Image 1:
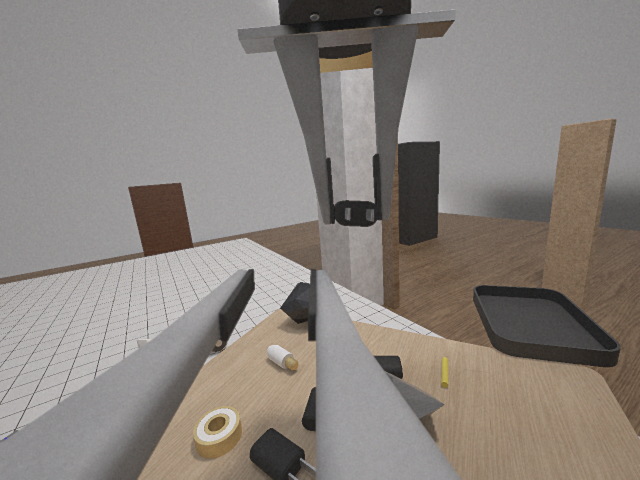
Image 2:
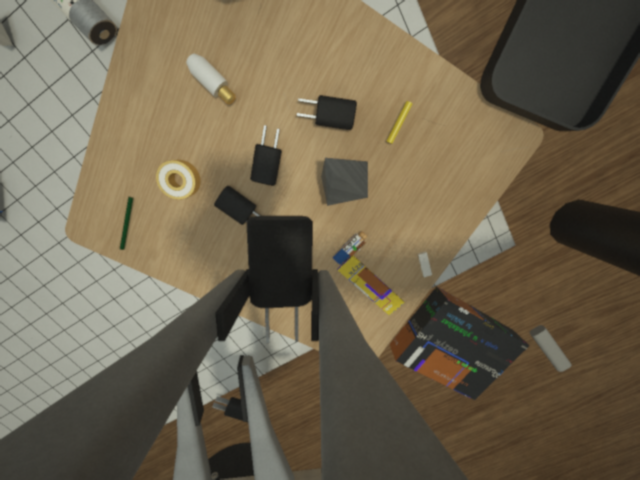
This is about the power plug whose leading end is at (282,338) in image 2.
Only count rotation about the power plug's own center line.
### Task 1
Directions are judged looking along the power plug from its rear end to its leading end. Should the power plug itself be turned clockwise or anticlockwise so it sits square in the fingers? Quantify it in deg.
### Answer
7 degrees clockwise
